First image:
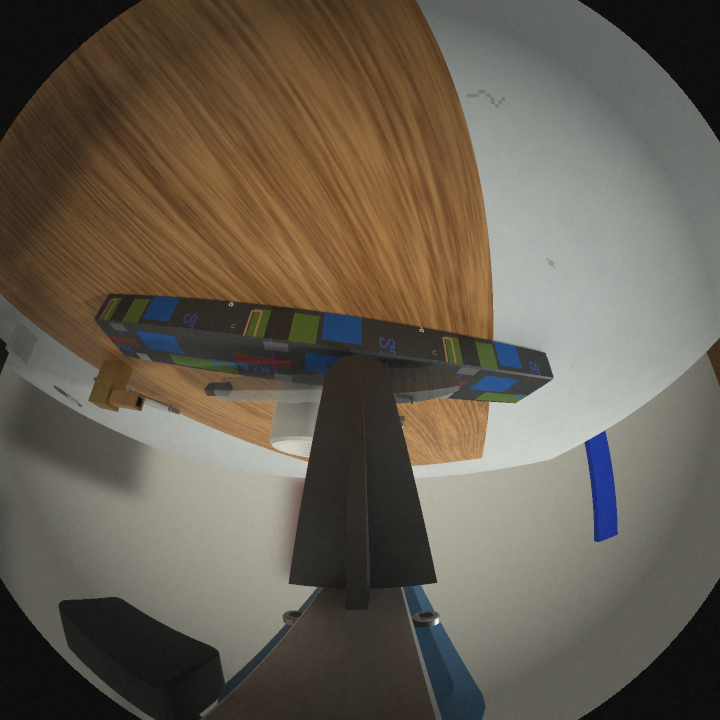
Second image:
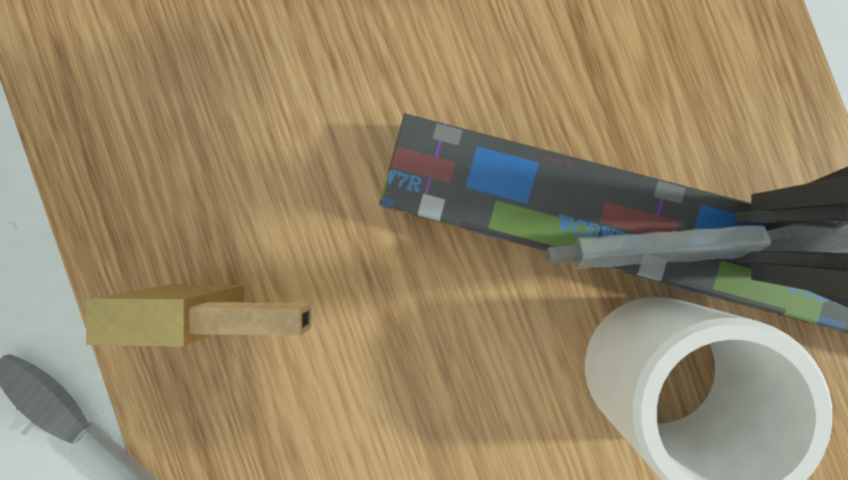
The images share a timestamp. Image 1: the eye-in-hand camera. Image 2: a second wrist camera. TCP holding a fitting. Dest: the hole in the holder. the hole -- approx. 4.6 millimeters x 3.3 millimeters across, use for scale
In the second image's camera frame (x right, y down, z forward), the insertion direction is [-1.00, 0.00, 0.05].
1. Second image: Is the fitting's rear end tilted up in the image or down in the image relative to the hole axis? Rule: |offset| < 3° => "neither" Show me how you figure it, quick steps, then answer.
Leading end at [547, 255]
50 mm back along its center line: [767, 240]
If it were straight, that would be at [768, 256]
The difference has a component of 16.1 px up in the image
At about 4.35 px/mm, that's 16.1 / 4.35 = 3.7 mm
Its rear end leans asin(3.7 / 50) = 4° that way, so its leading end points down in the image
=> up
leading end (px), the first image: [208, 389]
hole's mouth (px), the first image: [139, 402]
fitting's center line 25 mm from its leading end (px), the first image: [268, 388]
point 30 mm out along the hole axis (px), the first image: [178, 406]
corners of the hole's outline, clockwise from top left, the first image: [138, 396], [142, 399], [140, 407], [135, 405]
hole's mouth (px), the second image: [305, 318]
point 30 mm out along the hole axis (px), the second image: [431, 320]
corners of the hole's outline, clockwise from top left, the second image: [302, 313], [309, 310], [309, 323], [302, 327]
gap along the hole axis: 57.3 mm
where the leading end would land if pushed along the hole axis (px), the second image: [309, 255]
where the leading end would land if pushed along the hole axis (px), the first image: [120, 383]
